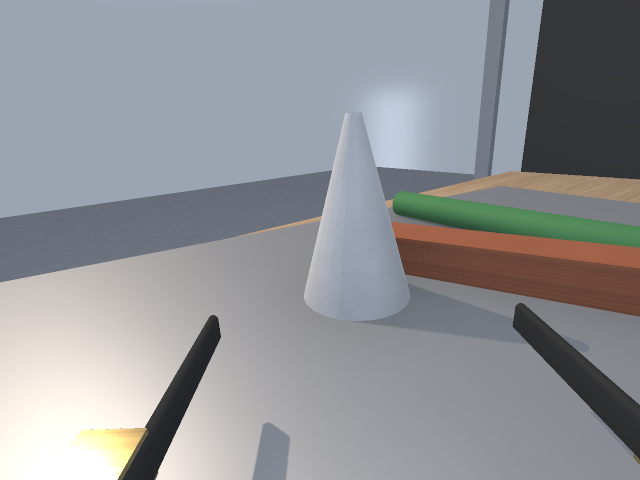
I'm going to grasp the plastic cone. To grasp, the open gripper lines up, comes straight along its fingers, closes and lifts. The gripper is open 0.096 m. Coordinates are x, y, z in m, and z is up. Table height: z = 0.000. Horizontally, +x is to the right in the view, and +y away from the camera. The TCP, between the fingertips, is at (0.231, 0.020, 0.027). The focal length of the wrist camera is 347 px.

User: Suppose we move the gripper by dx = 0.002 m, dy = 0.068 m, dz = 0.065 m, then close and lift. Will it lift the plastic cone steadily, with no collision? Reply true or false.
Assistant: false

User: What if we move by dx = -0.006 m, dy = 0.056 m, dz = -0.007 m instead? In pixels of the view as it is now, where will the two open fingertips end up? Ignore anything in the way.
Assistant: (240, 276) and (437, 268)

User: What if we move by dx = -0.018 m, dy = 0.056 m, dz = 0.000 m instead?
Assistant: (214, 264) and (412, 256)

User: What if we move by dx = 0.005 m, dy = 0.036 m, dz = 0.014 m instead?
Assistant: (250, 249) and (481, 240)

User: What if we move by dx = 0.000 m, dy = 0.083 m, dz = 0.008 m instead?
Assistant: (259, 231) and (434, 223)

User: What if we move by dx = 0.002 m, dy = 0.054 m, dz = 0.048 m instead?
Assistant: (244, 162) and (465, 152)

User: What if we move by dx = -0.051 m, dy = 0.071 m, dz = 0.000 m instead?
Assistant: (160, 256) and (342, 248)
